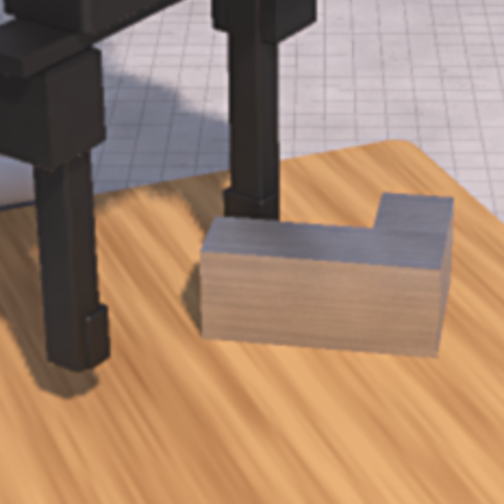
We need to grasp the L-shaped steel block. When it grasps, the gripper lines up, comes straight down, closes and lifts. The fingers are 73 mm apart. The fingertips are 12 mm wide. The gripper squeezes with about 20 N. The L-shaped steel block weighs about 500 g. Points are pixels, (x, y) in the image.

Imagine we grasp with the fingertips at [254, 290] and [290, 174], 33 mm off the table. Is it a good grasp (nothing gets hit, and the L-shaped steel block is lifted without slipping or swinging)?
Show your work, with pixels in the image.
Way in: clear.
Between the pads: nothing. They close 3 mm short of it.
Answer: No
